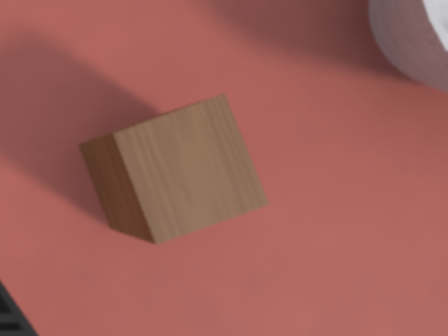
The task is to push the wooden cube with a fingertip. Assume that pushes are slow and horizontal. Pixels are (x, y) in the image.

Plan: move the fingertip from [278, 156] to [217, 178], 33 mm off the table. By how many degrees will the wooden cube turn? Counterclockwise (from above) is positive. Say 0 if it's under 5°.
-30
